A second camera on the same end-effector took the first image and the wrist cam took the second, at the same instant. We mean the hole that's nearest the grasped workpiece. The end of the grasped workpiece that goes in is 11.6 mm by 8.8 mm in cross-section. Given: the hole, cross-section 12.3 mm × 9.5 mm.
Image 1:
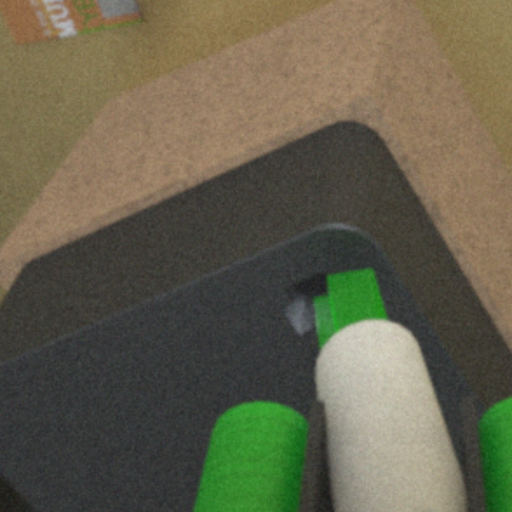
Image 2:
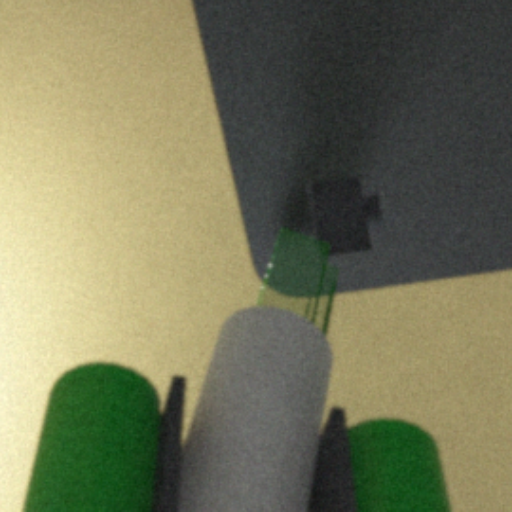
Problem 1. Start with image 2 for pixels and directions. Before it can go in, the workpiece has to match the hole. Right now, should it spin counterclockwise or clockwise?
counterclockwise
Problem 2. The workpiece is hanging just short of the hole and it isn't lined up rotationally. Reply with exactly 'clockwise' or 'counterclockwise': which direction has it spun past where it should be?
clockwise
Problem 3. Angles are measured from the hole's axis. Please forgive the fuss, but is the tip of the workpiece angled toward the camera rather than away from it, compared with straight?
Yes
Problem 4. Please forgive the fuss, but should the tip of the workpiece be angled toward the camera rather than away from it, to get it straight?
No
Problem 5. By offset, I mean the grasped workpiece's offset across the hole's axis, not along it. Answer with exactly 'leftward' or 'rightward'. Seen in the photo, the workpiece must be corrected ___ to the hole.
rightward
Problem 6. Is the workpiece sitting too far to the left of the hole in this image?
Yes
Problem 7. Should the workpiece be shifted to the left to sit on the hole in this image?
No
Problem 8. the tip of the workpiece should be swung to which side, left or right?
left
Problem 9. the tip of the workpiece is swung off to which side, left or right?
right
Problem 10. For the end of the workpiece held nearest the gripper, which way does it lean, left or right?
left
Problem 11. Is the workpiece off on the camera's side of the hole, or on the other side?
the other side
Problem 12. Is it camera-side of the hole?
No.
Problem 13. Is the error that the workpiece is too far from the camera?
Yes
